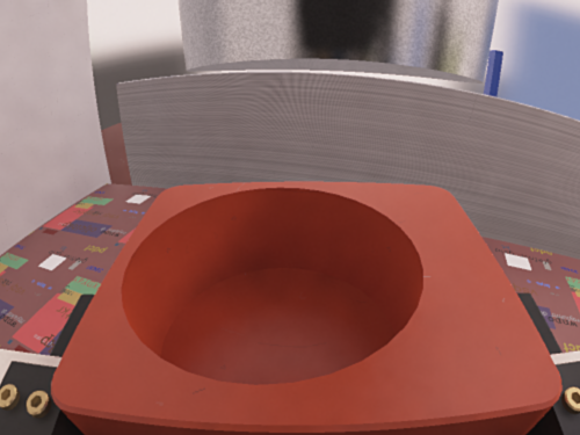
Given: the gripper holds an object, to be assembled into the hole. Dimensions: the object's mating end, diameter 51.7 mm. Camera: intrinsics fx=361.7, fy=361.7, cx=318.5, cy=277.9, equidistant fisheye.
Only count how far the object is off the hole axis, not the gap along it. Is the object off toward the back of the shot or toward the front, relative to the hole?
Toward the back
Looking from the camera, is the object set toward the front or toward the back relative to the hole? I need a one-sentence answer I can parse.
It is set toward the back.
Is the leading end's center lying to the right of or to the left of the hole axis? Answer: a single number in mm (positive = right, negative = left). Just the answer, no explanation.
11.9
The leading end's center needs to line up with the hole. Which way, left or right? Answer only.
Left
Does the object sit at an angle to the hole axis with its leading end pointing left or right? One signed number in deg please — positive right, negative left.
-0.7
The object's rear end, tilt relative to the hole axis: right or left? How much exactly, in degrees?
0.7° right
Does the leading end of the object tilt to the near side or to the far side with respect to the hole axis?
Near side
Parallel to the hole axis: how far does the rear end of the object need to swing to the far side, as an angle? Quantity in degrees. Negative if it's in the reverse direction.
-8.7
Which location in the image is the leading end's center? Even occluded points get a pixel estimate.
[335, 67]
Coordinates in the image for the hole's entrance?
[270, 254]
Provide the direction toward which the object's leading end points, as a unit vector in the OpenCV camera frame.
[-0.03, 0.85, 0.52]
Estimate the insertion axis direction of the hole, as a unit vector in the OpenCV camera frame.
[-0.02, 0.77, 0.64]
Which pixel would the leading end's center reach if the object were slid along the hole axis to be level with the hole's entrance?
[329, 217]
